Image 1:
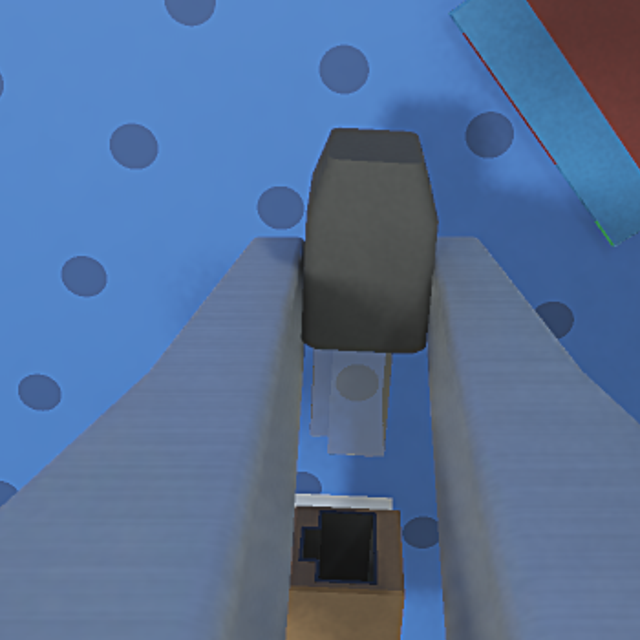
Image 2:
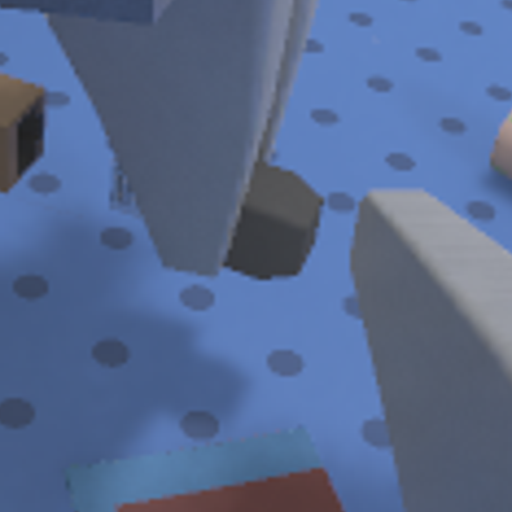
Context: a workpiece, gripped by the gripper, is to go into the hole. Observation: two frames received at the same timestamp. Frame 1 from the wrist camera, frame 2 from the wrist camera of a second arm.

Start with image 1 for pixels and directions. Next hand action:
It's lined up and straight, so push it straight in.
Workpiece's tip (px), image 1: (355, 426)
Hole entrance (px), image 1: (346, 545)
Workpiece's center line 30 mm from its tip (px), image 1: (371, 198)
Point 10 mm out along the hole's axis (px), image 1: (351, 483)
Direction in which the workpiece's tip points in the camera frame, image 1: [-0.06, 0.93, 0.37]
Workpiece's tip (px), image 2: (118, 172)
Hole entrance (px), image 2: (27, 141)
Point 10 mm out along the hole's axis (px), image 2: (75, 157)
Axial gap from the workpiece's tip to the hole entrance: 18.6 mm
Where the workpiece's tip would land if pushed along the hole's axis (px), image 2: (27, 141)
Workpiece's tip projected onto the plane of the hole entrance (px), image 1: (347, 545)
